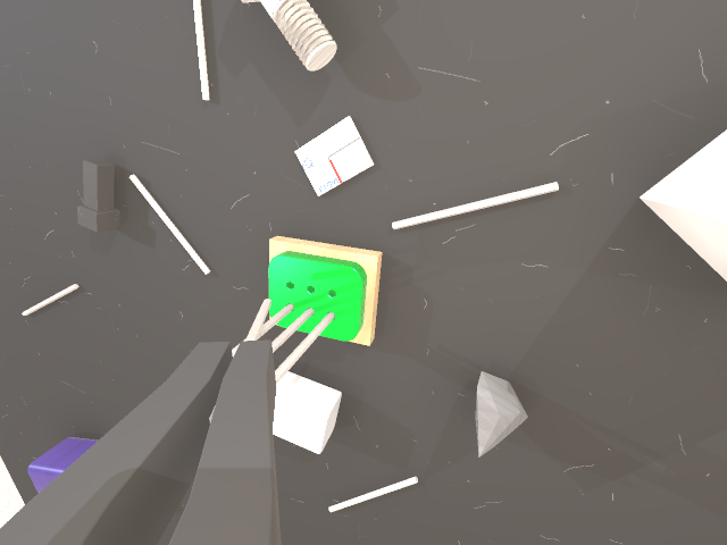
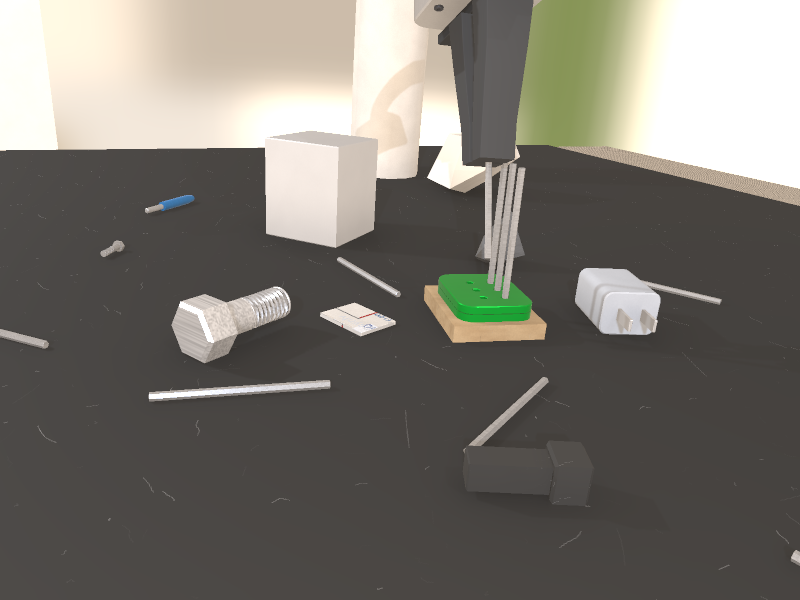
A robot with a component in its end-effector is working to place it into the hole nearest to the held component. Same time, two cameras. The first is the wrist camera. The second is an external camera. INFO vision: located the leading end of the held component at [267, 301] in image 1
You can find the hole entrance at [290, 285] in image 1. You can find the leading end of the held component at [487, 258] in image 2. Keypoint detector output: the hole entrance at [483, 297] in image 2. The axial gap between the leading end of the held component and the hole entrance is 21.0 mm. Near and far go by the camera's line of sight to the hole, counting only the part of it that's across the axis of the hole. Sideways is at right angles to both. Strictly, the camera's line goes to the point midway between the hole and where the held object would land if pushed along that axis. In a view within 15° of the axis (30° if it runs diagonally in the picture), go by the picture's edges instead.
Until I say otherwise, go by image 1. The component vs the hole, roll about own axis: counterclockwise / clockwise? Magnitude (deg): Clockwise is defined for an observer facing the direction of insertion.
Can't tell exactly from this view: somewhere between 14° clockwise and 22° counterclockwise. A closer look or another angle would help.
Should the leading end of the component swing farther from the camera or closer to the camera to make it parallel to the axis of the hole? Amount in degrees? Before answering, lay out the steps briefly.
Leading end at [267, 301]
20 mm back along its center line: [258, 324]
If it were straight, that would be at [240, 321]
The difference has a component of 9.7 px closer to the camera
At about 1.97 px/mm, that's 9.7 / 1.97 = 4.9 mm
Its tail end leans asin(4.9 / 20) = 14° that way, so its leading end points farther from the camera
=> Closer, 14°
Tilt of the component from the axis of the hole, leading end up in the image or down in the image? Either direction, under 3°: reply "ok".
Up
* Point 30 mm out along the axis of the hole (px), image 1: [256, 310]
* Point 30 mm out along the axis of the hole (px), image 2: [490, 241]
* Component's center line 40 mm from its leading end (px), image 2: [488, 178]
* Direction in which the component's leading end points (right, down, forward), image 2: [0.00, 1.00, 0.03]
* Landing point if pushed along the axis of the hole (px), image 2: [483, 297]
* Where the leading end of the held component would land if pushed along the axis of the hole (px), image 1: [290, 285]
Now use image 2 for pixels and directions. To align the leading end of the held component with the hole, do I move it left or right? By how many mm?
0.0 mm
